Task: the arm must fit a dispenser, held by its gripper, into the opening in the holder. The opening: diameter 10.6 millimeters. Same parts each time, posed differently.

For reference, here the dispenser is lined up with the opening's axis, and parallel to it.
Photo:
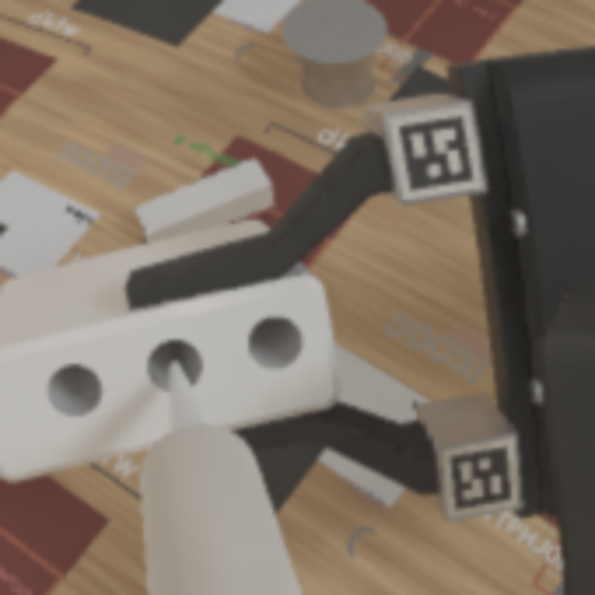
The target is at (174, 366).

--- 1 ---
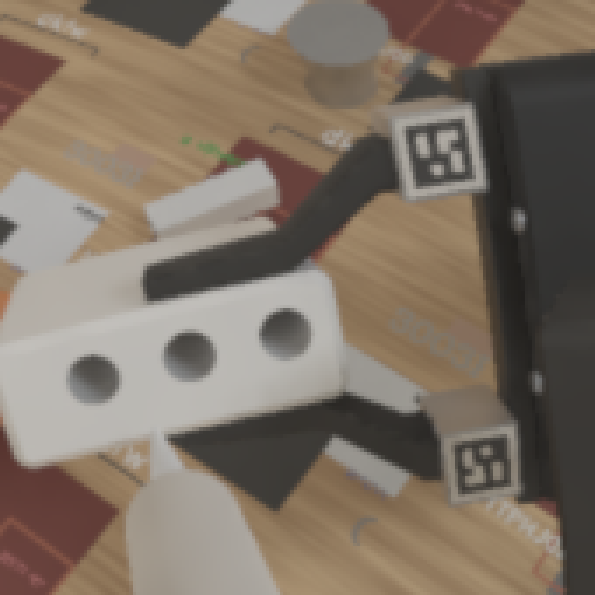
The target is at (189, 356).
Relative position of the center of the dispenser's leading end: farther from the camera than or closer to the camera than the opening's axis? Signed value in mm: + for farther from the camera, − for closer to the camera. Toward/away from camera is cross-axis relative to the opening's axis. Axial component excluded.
+10.7
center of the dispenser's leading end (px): (155, 432)

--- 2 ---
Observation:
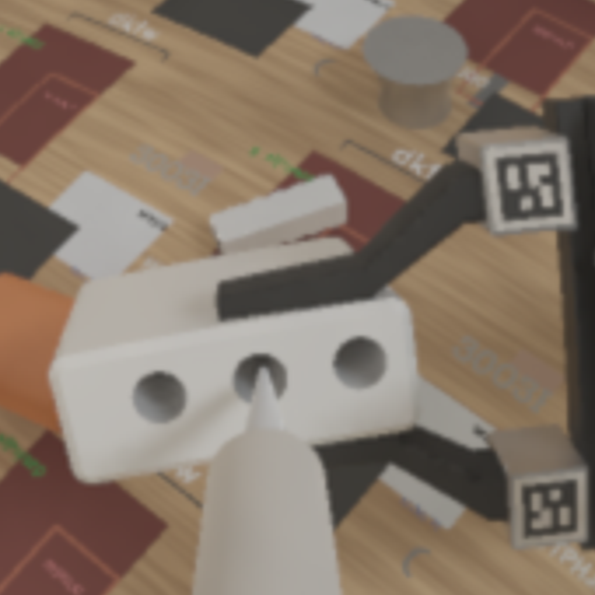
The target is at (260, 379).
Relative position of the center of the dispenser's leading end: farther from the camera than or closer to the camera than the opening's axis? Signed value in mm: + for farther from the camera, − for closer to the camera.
-1.6
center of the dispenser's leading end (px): (263, 372)

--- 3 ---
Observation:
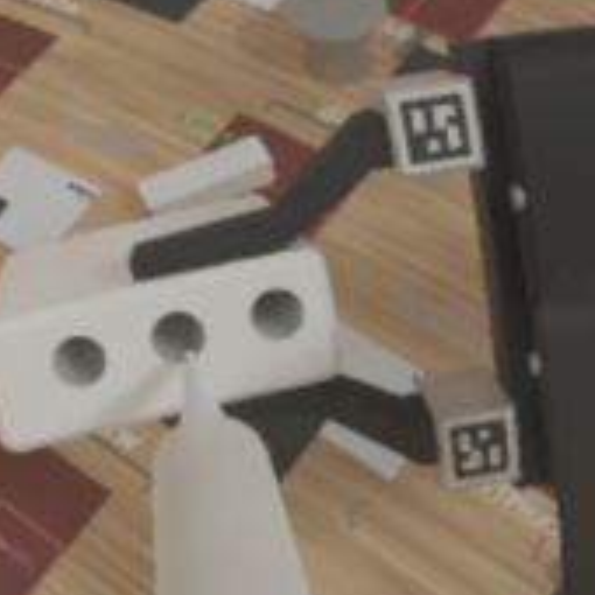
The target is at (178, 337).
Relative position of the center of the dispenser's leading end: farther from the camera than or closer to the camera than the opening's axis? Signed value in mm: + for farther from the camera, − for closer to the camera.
+2.4
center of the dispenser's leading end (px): (190, 355)
